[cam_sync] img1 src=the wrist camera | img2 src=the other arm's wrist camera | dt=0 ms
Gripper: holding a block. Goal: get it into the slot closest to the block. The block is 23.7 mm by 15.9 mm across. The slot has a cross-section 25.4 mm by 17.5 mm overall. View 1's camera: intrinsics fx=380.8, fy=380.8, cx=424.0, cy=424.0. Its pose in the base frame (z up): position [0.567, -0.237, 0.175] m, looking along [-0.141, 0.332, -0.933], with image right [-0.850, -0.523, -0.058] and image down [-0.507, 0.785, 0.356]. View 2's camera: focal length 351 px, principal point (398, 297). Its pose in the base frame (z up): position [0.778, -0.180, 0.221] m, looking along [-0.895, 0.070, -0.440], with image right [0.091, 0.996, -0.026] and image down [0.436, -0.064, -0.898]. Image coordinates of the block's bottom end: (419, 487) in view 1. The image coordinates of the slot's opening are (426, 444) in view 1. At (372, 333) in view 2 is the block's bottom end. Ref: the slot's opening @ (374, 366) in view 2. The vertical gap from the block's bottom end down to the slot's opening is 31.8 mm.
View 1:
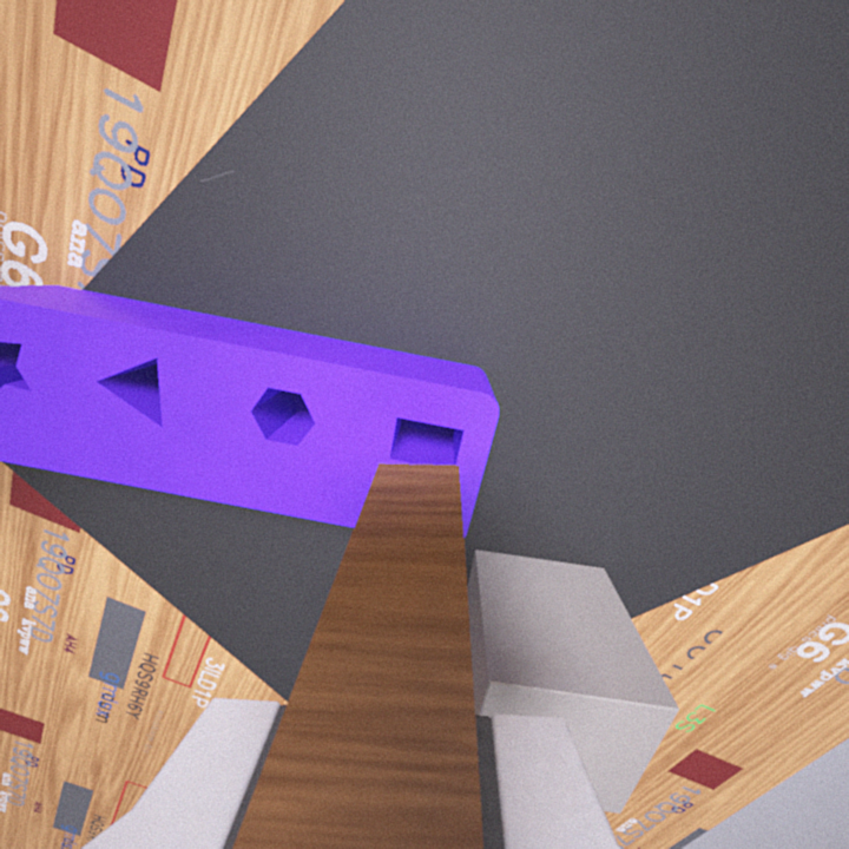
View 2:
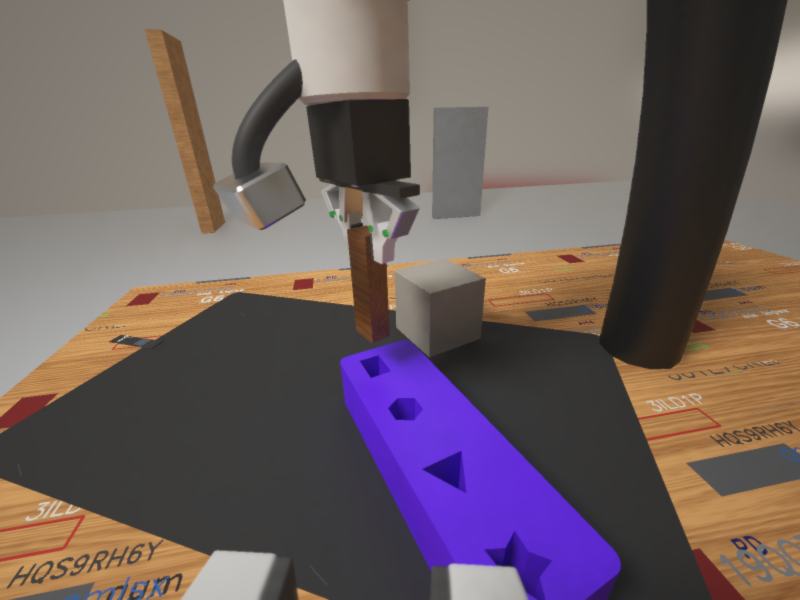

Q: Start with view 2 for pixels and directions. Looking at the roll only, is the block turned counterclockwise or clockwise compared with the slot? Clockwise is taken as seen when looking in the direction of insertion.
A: Counterclockwise
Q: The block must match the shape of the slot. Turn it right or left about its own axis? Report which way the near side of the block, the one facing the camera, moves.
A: Left
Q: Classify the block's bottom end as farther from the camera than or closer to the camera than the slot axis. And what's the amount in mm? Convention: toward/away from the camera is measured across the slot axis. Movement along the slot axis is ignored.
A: Closer, 0.4 mm
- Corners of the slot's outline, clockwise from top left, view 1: (396, 417), (464, 430), (454, 471), (389, 459)
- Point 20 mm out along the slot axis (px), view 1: (422, 469)
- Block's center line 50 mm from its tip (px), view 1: (398, 631)
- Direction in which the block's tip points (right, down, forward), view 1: [0.06, -0.36, 0.93]
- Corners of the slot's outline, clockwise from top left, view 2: (359, 360), (378, 355), (391, 371), (370, 378)
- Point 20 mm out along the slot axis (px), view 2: (373, 345)
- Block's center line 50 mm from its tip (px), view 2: (368, 273)
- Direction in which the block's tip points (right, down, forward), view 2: [0.03, 0.90, 0.44]
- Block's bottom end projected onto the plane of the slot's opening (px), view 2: (375, 366)
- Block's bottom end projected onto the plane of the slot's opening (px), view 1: (425, 444)
